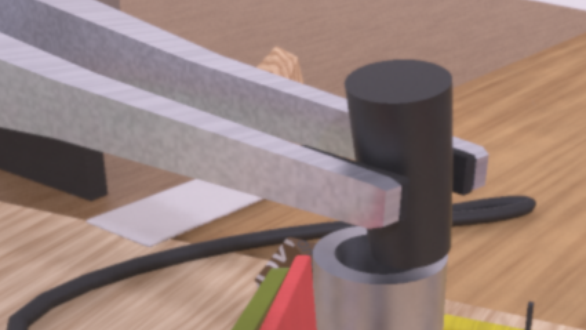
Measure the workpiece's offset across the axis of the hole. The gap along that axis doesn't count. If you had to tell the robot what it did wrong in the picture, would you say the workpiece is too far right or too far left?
I'd say it's too far right.
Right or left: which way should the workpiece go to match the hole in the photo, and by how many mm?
Left, 5 mm
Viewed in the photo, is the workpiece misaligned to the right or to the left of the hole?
Right
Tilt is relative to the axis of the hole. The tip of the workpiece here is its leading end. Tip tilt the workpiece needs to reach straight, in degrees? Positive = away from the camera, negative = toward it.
-7.1°
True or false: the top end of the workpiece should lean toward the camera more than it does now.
False
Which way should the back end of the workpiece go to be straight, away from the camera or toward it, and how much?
Away from the camera, 7.1 degrees.
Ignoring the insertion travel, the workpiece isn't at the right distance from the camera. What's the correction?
Move it farther from the camera.
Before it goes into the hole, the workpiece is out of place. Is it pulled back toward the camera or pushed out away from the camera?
Pulled back
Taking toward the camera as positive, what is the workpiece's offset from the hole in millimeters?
4 mm
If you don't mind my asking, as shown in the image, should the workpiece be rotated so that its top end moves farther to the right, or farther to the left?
Its top end should move 5.6° farther to the right.
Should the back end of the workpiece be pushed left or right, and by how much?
Right, 5.6°
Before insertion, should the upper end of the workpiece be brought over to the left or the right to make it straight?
right
